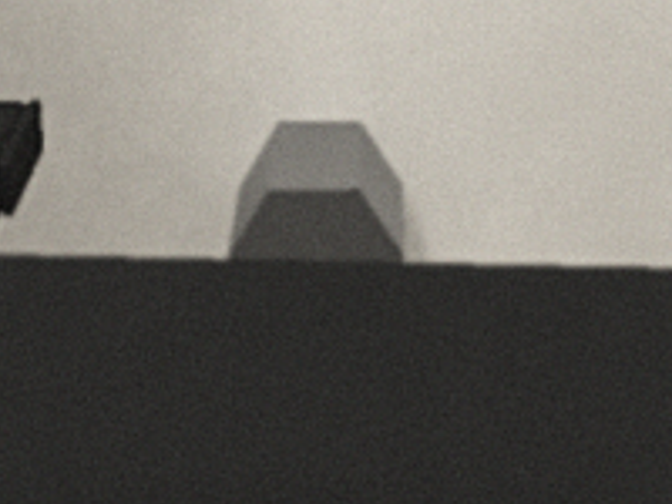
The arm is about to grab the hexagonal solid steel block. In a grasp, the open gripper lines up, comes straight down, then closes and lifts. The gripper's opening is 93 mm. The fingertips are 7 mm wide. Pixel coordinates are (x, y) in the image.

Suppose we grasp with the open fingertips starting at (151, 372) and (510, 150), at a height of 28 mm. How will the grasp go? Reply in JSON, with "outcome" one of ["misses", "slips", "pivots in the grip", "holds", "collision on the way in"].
{"outcome": "holds"}
